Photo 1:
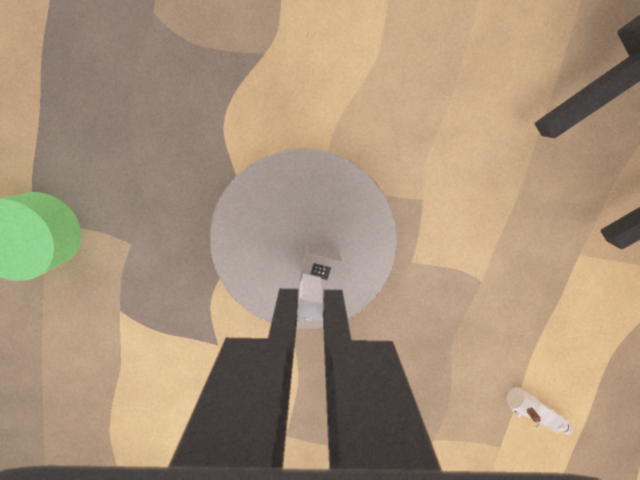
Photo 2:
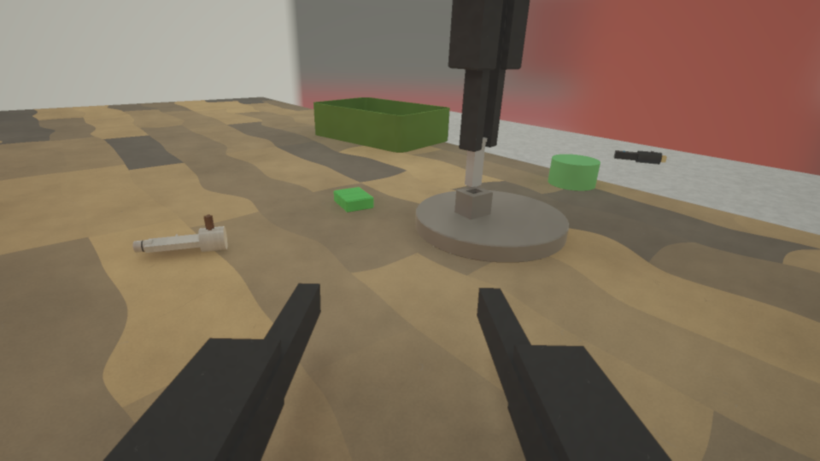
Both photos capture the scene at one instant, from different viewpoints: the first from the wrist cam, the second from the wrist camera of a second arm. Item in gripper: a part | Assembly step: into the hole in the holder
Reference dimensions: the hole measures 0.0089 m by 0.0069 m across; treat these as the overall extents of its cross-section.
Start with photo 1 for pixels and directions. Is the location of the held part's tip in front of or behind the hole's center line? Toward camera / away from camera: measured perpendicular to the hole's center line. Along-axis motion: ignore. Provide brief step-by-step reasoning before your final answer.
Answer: Photo 1: tip at (310, 281), hole at (320, 271)
Photo 2: tip at (472, 185), hole at (474, 191)
Let g be the gap along the axis, d the offset away from photo 1's camera, and s the offset to the right in photo 1
s ≈ -5.0 mm
In photo 1 it looks 4.3 mm out along the axis: 0.36 g + 0.93 d + 0.04 s = 4.3
In photo 2 it looks 3.7 mm out along the axis: 0.95 g + 0.14 d - 0.28 s = 3.7
Solving: g = 1.8 mm, d = 4.1 mm
Answer: behind
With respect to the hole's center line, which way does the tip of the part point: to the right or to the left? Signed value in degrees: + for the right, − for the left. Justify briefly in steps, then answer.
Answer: Tip at (310, 281)
20 mm back along its center line: (310, 299)
If it were straight, that would be at (310, 299)
The difference has a component of 0.0 px to the left
At about 2.37 px/mm, that's 0.0 / 2.37 = 0.0 mm
Its rear end leans asin(0.0 / 20) = 0° that way
Answer: 0
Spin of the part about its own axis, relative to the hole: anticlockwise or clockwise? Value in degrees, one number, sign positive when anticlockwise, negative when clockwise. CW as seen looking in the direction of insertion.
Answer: 2
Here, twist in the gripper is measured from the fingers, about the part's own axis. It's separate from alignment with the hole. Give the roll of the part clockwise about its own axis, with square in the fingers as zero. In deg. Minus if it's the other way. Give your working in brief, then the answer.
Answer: Across its tip, its midline runs from (301, 279) to (319, 283)
Square in the fingers, that would run from (301, 281) to (319, 281)
So it's rolled about 12° clockwise
Answer: 12
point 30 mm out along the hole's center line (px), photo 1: (322, 298)
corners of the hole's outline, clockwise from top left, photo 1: (313, 262), (331, 267), (327, 280), (309, 275)
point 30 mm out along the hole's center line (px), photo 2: (479, 142)
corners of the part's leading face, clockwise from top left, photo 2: (464, 184), (473, 182), (481, 185), (471, 187)
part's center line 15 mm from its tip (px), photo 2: (475, 161)
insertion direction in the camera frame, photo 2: [-0.03, 0.91, 0.40]
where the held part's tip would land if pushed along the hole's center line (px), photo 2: (472, 187)
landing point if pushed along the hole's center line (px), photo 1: (310, 280)
